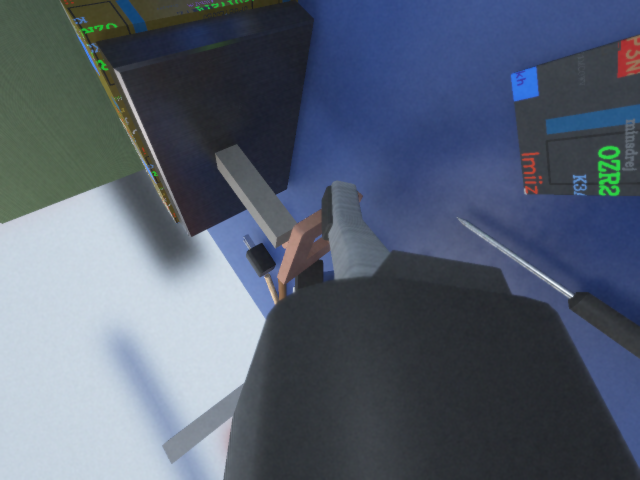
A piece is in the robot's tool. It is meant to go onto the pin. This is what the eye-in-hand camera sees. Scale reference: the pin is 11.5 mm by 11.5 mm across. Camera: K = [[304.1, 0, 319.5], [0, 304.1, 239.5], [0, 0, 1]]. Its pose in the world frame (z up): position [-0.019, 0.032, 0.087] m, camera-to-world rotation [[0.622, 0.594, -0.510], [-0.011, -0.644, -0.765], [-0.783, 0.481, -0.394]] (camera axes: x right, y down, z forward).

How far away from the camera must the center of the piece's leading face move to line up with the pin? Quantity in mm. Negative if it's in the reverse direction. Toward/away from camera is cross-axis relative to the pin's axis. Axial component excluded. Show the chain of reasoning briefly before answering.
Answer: Leading end at (315, 233), pin at (286, 237)
Gap along the axis ≈ 7.6 mm
Pushed straight on, it lands at (304, 220)
Its miss has a component of 2.1 px closer to the camera
Scale that way ≈ 0.71 px/mm
Offset = 2.1 / 0.71 = 3.0 mm
=> +3.0
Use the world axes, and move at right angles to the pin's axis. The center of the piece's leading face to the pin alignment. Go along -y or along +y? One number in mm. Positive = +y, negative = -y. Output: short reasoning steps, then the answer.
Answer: Move right ≈ -10.7 mm, along [0.12, 0.35, -0.93]
Move farther from the camera ≈ 3.0 mm, along [-0.30, -0.88, -0.37]
y: -10.7 × 0.35 + 3.0 × -0.88 = -6.4 mm
=> -6.4
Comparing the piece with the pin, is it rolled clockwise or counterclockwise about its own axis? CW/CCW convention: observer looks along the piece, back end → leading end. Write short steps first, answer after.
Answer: Across its leading end, its midline runs from (283, 255) to (341, 216)
Matched to the pin, that would run from (282, 259) to (343, 211)
So it's rolled about 12° clockwise
=> Clockwise
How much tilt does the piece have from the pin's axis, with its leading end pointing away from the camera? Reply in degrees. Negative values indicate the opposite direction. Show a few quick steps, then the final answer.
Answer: If it were straight, the piece would be seen about 75° from end-on
It's seen about 73° from end-on
Its back end leans 75 - 73 = 2° closer to the camera, so its leading end points farther from the camera
=> +2
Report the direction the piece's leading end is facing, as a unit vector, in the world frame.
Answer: [-0.97, 0.23, 0.13]
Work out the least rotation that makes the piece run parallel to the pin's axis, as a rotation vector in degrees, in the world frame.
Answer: [-2, -7, -5]
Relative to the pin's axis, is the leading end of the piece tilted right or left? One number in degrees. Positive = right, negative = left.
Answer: -9
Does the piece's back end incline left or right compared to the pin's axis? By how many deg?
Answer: 9° right
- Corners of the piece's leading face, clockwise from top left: (293, 225), (356, 187), (329, 239), (276, 278)
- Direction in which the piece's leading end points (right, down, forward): [-0.70, -0.66, 0.27]
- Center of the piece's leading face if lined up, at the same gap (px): (296, 250)
